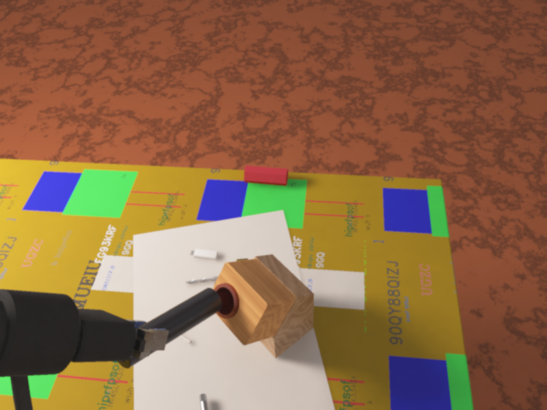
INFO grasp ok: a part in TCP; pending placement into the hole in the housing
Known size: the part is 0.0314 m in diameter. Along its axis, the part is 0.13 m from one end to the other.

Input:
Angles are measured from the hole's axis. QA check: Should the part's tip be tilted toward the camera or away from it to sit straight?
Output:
The tip should be tilted 7° away from the camera.

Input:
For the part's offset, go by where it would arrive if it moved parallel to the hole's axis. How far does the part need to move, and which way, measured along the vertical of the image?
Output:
4 mm toward the bottom

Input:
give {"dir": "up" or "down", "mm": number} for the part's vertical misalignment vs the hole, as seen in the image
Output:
{"dir": "up", "mm": 4}

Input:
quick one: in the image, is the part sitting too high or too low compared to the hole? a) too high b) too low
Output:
a

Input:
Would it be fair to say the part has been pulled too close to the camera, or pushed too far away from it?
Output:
pushed

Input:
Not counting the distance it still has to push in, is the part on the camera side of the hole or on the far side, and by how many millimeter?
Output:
On the far side, 7 mm.

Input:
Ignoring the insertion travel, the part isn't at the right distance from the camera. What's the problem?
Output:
It's too far from the camera.

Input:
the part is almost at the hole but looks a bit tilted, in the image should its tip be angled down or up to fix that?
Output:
its tip should be angled down.

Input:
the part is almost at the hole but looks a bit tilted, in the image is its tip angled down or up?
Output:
its tip is angled up.
